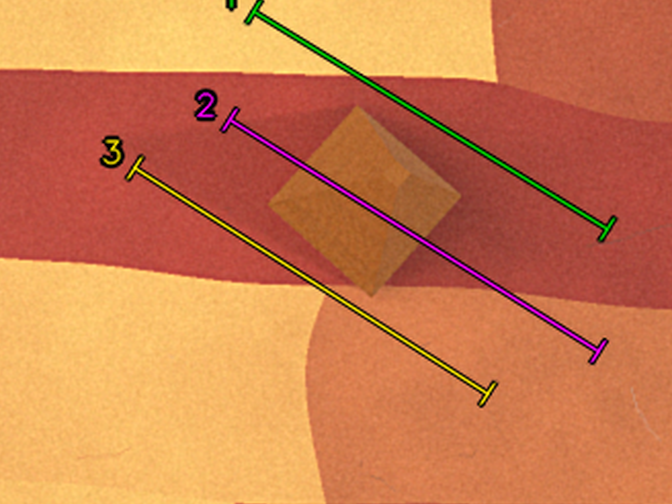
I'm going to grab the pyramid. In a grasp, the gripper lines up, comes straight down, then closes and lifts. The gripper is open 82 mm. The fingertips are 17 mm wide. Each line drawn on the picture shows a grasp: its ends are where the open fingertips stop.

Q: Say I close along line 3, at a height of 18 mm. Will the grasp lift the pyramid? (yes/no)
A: no
